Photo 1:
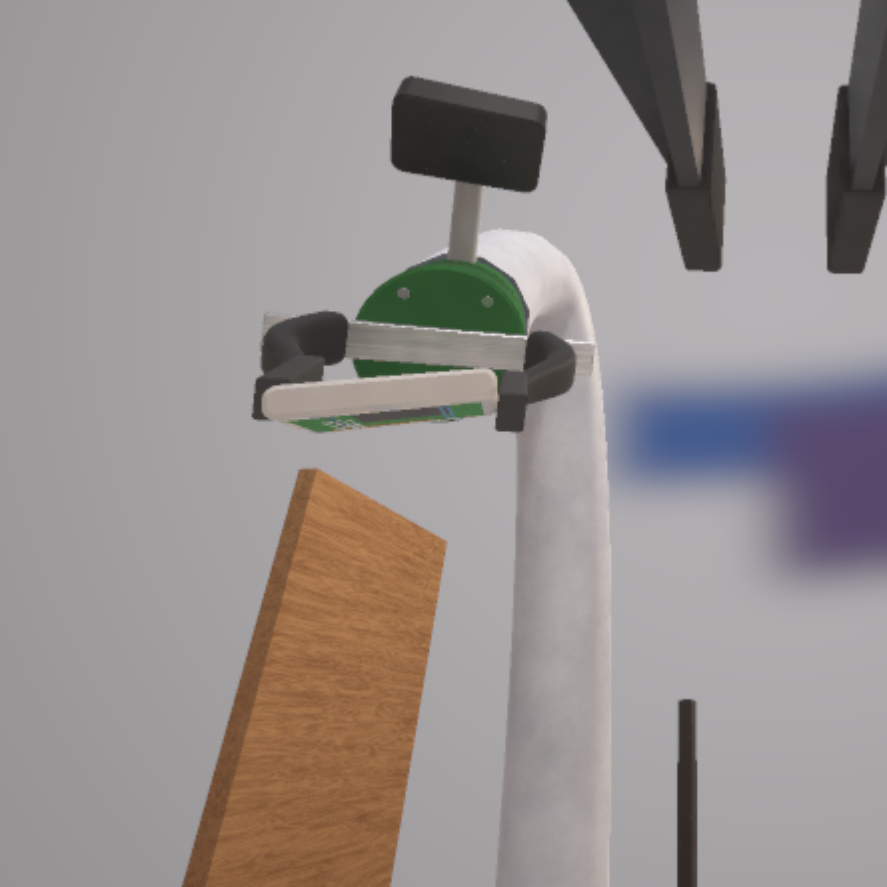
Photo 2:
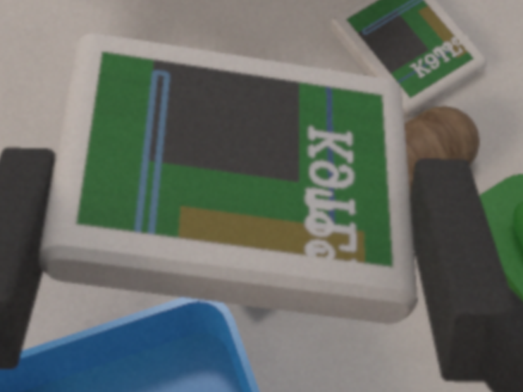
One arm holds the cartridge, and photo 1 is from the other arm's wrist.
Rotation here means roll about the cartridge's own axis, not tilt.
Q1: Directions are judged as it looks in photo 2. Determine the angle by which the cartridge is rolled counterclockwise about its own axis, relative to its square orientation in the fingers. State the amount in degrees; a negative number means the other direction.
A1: -10
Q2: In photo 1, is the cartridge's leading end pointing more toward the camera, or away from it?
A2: Toward
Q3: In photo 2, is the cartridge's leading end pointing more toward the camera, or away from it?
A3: Away
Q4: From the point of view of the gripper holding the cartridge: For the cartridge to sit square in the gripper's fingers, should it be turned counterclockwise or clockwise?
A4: Counterclockwise
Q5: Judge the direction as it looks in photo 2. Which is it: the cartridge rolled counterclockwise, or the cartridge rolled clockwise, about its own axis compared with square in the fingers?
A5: Clockwise
